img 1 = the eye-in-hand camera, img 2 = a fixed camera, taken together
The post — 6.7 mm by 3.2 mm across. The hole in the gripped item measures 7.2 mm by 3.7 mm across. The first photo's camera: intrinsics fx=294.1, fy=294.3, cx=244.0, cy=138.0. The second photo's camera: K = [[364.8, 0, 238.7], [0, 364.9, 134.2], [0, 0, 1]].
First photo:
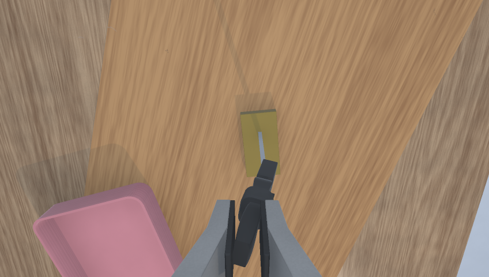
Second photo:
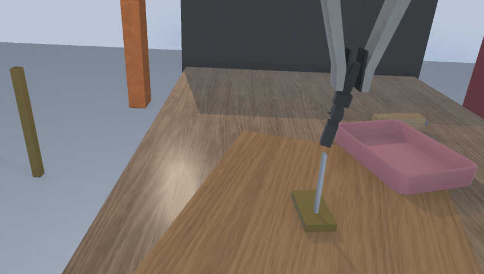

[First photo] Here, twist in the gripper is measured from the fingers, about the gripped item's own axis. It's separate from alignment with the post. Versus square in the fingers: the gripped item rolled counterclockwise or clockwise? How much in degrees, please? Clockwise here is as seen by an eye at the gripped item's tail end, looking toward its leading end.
Clockwise, 9°
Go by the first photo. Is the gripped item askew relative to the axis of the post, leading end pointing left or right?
Right
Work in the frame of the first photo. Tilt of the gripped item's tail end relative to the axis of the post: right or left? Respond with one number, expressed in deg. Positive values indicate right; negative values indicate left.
-12
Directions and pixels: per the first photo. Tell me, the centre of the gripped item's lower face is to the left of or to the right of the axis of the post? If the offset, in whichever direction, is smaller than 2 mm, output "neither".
Right
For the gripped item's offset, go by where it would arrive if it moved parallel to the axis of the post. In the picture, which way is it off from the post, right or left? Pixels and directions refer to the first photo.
right
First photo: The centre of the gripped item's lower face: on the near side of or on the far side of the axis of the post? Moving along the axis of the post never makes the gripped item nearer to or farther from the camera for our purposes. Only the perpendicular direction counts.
Near side
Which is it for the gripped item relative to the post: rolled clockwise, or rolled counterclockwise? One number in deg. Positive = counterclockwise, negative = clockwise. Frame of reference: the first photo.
-15
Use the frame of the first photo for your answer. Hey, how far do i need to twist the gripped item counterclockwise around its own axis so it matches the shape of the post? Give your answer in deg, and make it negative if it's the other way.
+15
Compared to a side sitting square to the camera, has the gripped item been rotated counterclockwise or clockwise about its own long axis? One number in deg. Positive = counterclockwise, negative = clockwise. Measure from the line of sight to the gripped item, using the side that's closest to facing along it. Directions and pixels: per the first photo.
+6
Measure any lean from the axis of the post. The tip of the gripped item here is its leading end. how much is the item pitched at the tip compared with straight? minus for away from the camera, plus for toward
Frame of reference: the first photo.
-2°
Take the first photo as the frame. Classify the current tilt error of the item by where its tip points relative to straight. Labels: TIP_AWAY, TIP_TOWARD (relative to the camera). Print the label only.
TIP_AWAY
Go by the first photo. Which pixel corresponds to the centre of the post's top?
[263, 167]
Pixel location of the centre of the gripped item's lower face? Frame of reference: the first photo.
[268, 169]
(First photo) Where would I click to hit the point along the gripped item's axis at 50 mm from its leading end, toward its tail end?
[254, 211]
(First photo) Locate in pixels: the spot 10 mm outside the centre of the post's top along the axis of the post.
[264, 173]
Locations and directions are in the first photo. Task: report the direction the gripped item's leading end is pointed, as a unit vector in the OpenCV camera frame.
[0.22, -0.32, 0.92]
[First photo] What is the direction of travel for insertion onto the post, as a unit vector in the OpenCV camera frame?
[0.01, -0.33, 0.94]
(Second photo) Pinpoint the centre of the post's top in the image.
[324, 153]
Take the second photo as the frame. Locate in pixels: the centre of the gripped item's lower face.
[324, 143]
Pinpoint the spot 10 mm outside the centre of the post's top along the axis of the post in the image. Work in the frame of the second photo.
[326, 144]
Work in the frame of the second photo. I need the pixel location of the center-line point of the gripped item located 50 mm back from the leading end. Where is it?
[343, 95]
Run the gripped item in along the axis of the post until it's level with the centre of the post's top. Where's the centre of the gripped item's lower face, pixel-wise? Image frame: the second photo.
[323, 155]
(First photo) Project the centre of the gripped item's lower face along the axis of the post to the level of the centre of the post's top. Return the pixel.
[267, 161]
